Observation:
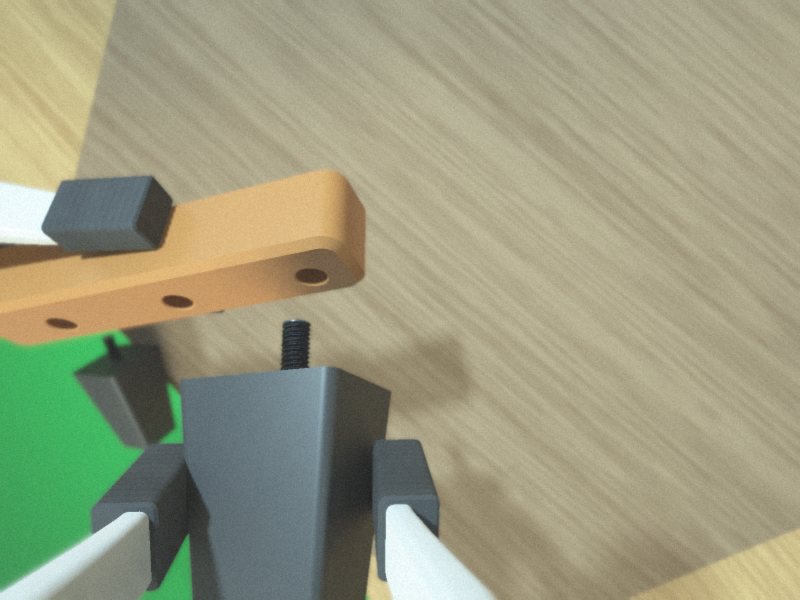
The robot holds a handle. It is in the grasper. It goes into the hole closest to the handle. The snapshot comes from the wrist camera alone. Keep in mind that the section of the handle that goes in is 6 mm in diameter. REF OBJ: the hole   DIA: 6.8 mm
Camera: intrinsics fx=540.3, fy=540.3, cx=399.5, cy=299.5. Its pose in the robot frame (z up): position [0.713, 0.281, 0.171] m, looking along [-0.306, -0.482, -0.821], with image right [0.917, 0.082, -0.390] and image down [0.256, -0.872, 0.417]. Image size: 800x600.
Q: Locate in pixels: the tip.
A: [296, 323]
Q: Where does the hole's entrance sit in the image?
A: [311, 277]
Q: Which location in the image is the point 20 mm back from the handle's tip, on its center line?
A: [292, 423]
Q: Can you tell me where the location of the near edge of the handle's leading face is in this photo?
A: [296, 319]
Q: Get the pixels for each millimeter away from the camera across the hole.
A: 2.4
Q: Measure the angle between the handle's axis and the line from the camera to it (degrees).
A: 74 degrees
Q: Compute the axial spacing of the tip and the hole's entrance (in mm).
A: 11.0 mm
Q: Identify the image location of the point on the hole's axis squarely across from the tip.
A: [308, 323]
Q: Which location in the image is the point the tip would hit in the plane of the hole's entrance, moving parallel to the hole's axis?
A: [300, 276]
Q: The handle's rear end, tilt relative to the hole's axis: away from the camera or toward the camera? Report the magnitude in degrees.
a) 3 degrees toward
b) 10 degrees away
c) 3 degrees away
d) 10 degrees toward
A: b
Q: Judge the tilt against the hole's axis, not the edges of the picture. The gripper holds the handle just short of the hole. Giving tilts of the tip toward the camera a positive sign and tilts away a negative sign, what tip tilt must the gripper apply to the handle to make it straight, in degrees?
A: -10°
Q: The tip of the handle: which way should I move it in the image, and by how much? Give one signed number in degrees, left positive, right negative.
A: -2°
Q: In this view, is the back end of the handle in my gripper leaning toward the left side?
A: No
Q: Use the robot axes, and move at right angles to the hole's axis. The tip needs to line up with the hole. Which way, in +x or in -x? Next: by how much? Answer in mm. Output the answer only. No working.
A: +x, 2.1 mm
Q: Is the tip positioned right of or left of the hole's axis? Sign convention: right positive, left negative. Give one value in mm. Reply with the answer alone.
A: -2.4
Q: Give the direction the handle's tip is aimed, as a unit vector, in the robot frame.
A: [-0.36, 0.67, -0.65]
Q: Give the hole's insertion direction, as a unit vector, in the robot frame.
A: [-0.39, 0.53, -0.75]
